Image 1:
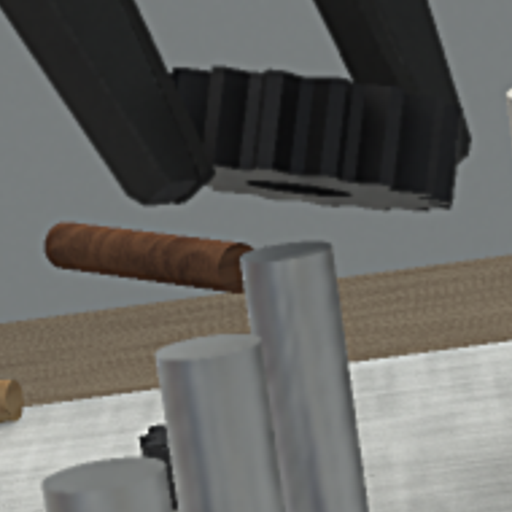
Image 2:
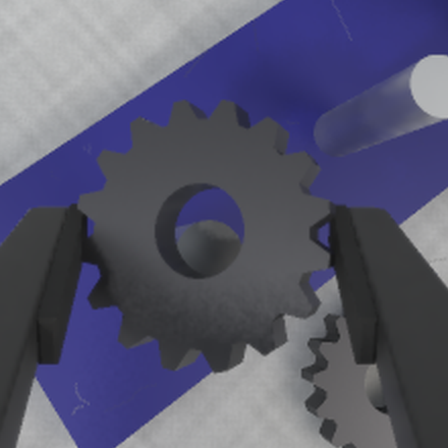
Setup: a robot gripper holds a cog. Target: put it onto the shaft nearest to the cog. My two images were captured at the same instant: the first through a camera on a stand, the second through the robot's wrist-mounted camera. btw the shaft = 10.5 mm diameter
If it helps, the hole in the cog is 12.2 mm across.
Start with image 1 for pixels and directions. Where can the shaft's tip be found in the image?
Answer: (286, 251)
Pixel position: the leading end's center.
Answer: (298, 189)
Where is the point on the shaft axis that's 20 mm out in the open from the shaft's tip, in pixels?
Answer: (261, 77)
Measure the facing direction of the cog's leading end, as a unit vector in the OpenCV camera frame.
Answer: [-0.11, 0.99, -0.09]
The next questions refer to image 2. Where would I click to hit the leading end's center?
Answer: (216, 232)
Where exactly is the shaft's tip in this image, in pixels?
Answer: (209, 256)
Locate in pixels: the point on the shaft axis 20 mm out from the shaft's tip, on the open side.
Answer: (231, 257)
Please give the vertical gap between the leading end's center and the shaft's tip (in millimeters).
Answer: 7.3 mm
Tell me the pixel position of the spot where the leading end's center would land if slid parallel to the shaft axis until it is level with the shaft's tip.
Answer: (209, 233)
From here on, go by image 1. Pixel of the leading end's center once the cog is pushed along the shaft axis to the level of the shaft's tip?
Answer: (307, 252)
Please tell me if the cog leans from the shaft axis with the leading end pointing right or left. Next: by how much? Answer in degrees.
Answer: left, 14.7 degrees
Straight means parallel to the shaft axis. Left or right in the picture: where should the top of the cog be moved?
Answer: Left
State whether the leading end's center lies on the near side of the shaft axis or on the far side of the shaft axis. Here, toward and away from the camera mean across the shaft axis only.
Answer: near side
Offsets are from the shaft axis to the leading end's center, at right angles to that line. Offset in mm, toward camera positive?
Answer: 2.4 mm
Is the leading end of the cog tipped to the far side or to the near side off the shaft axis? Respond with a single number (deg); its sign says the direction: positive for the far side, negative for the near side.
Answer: -14.9
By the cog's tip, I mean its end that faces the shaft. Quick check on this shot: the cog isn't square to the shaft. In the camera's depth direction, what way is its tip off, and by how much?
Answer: Toward the camera, 14.9°
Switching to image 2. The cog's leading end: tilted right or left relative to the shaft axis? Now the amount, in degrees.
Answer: right, 20.8 degrees
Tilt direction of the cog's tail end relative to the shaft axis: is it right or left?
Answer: left
